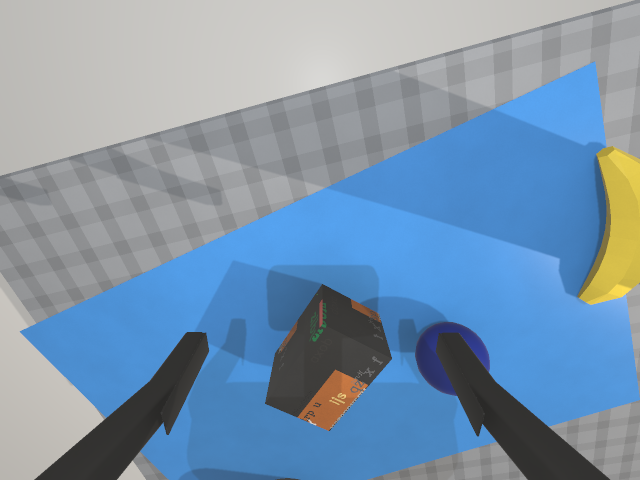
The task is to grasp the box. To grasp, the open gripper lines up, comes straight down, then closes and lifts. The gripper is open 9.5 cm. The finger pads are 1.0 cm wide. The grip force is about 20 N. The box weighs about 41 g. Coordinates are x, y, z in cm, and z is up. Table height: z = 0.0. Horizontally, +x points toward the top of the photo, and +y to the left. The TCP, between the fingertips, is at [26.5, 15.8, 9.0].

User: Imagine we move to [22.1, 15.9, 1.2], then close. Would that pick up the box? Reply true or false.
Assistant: true

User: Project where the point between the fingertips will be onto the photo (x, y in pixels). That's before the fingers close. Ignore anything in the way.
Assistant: [320, 317]

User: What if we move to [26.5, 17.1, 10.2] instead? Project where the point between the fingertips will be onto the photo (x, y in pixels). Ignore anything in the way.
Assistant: [288, 364]

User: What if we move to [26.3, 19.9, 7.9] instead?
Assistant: [230, 329]

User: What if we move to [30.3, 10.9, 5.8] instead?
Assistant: [428, 231]

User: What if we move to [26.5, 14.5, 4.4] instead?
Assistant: [345, 286]

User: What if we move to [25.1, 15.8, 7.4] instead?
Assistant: [322, 343]

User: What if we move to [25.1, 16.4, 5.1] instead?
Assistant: [312, 315]

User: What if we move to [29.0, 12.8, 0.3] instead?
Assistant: [368, 220]
